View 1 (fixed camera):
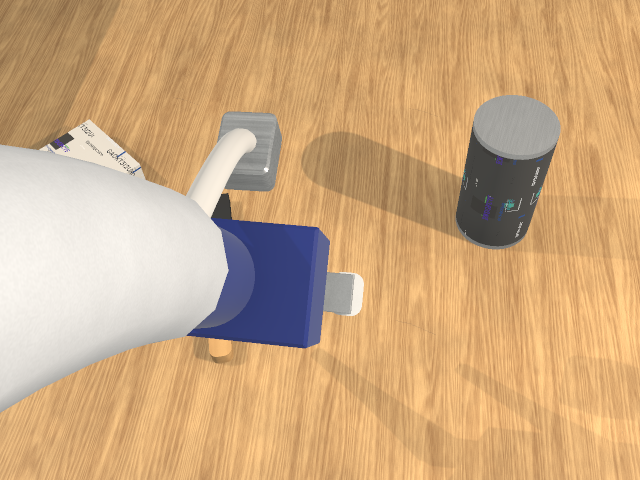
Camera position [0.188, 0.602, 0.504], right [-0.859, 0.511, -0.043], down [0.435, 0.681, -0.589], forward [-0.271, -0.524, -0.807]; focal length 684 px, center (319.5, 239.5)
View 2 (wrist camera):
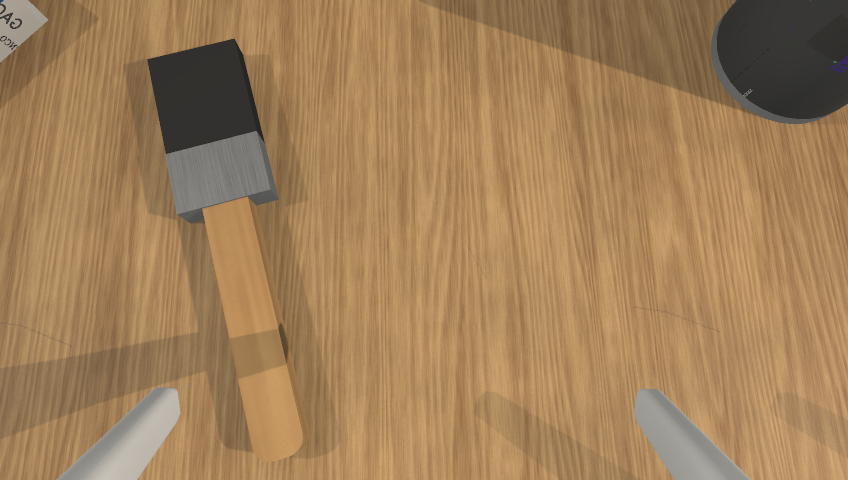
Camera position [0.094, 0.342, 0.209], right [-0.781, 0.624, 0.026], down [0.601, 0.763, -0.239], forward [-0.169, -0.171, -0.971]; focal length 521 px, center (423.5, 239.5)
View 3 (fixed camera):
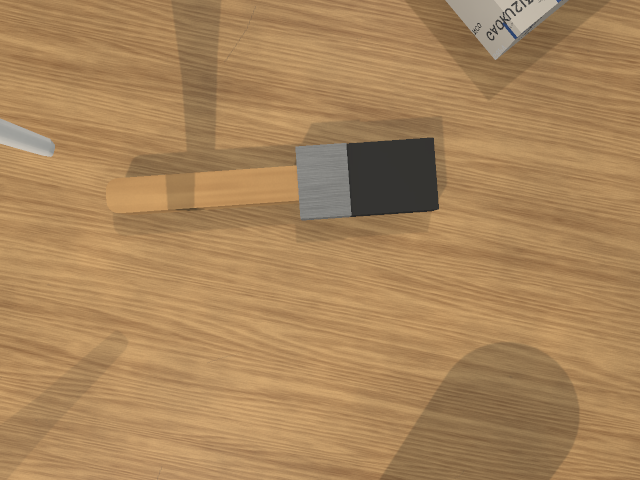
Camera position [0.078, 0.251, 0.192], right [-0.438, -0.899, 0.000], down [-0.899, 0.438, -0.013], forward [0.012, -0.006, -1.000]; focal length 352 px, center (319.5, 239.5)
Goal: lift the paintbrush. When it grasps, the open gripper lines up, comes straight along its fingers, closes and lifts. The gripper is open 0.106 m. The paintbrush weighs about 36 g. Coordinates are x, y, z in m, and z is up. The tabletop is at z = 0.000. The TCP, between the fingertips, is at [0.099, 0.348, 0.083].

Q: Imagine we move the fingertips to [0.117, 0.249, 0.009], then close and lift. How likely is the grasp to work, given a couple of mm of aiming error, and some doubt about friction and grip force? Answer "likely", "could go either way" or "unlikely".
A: could go either way

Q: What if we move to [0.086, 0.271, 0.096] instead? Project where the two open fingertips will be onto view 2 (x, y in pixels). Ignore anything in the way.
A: [23, 102] and [473, 109]

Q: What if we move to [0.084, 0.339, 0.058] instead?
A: [241, 336] and [611, 338]

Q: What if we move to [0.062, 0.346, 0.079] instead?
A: [306, 296] and [725, 299]

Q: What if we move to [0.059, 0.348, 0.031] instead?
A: [344, 317] and [652, 319]
